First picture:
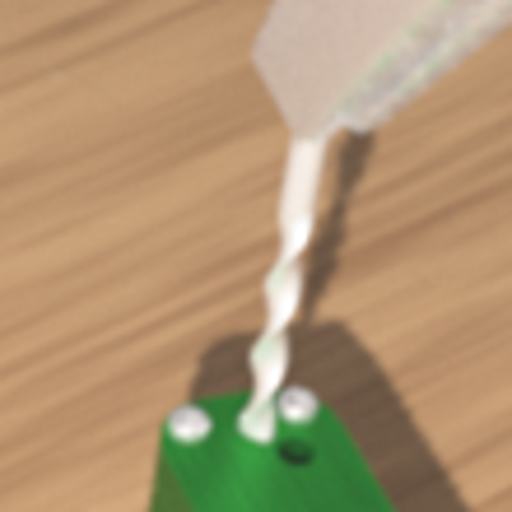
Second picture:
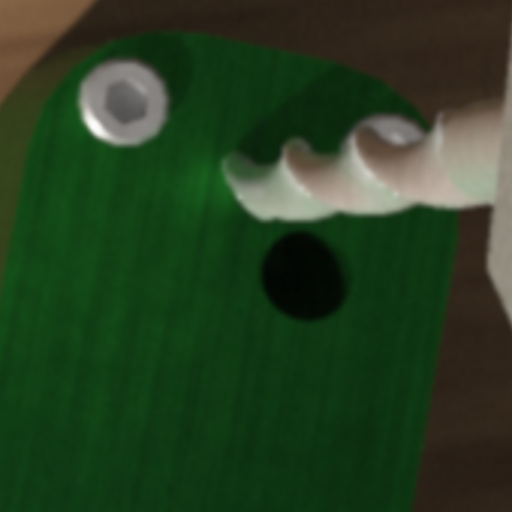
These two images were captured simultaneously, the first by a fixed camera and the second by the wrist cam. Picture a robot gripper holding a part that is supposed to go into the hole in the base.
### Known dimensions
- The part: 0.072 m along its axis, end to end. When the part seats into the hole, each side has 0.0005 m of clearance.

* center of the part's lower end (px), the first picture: x=255, y=433
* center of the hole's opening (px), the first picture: x=296, y=451
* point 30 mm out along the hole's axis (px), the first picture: x=326, y=294
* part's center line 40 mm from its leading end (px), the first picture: x=297, y=205
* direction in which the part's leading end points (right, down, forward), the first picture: [-0.16, 0.82, 0.54]
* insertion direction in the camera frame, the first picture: [-0.15, 0.77, 0.62]
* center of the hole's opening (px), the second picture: x=306, y=275
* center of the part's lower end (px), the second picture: x=250, y=186
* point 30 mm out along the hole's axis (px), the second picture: x=452, y=313
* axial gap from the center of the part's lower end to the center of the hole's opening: 0.3 mm
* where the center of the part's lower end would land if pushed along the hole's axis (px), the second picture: x=249, y=185
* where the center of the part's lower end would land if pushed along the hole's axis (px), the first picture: x=254, y=434
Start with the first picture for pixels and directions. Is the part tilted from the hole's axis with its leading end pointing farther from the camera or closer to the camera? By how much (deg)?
closer, 5°
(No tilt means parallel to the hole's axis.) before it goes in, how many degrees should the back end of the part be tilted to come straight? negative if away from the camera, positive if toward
+5°
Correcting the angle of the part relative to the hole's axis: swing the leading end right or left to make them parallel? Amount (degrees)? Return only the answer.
0°
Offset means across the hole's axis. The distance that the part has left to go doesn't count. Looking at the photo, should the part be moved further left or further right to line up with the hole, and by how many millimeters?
Further right, 6.4 mm
